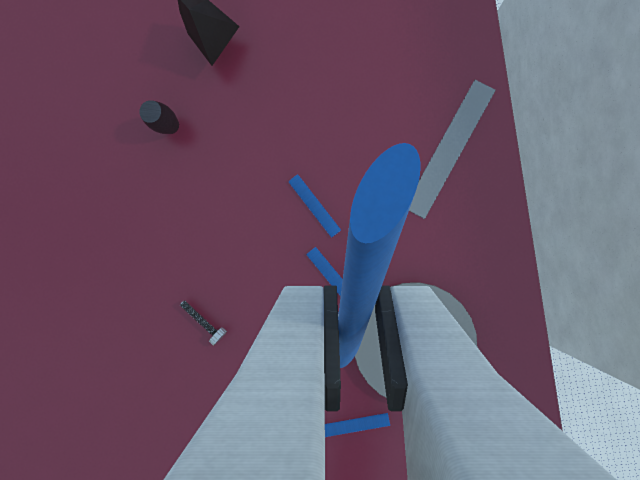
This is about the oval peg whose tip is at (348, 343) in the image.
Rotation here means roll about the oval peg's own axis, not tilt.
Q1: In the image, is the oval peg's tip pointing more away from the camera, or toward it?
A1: away
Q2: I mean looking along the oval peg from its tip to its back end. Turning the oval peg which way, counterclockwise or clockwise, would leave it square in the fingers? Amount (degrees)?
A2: 26° clockwise
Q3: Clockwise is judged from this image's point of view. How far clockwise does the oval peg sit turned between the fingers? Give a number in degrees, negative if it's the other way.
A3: 26
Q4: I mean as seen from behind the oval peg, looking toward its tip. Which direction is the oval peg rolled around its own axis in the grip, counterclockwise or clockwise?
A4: clockwise
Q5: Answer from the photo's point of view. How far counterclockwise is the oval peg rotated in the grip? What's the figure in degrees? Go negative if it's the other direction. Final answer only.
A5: -26
